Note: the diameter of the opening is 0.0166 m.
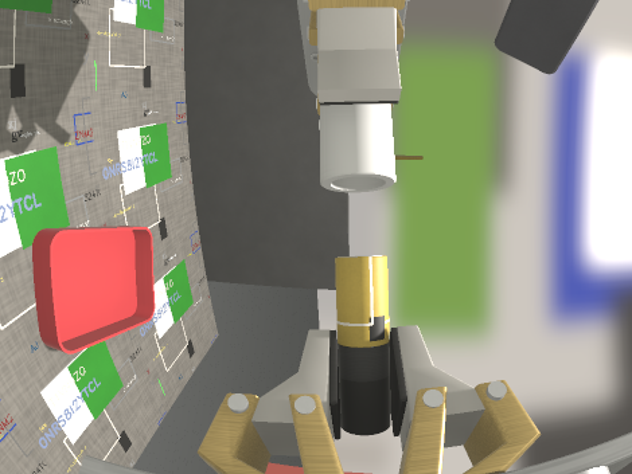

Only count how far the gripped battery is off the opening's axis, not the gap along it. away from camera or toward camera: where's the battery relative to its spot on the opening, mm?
toward camera, 6.3 mm
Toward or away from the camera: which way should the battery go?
Away from the camera
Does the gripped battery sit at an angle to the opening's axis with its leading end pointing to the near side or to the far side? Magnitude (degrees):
Near side, 3 degrees
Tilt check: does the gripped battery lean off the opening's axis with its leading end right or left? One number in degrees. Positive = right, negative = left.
0
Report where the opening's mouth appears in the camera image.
(358, 184)
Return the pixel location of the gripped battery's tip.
(361, 256)
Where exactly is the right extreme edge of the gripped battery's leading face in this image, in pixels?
(387, 255)
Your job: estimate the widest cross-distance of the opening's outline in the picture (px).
55 px
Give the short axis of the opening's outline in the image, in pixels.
14 px
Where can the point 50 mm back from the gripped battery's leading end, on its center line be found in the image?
(365, 425)
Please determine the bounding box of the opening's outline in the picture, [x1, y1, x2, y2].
[330, 176, 385, 190]
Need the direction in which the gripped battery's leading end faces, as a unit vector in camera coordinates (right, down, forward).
[-0.03, -0.99, 0.15]
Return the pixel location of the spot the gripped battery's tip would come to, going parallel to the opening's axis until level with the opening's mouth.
(358, 178)
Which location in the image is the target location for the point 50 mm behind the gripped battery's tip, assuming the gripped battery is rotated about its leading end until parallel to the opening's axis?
(367, 429)
